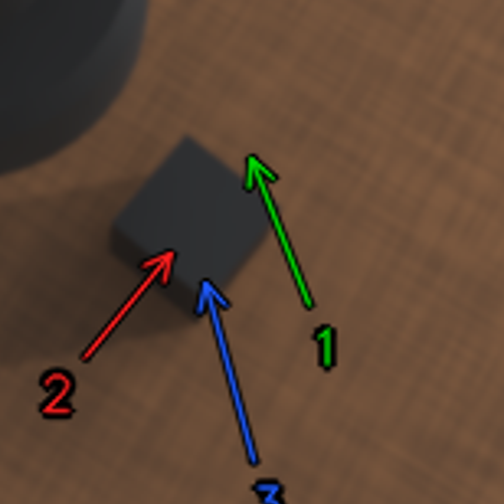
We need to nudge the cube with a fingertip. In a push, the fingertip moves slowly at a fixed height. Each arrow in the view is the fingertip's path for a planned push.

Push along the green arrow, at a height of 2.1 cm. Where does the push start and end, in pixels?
From (309, 305) to (251, 158)

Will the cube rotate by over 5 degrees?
Yes
